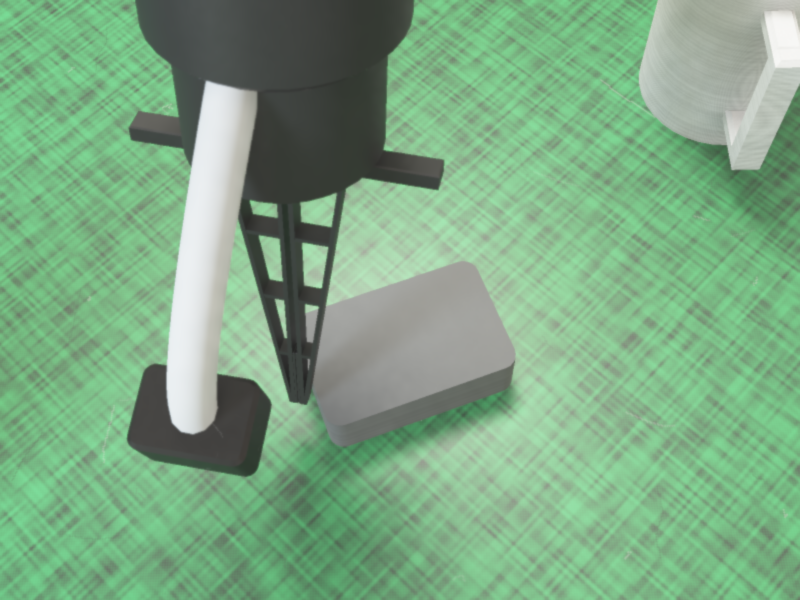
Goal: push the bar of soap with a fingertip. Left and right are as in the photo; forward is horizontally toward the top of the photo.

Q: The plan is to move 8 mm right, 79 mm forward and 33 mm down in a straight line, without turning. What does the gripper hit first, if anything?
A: The bar of soap
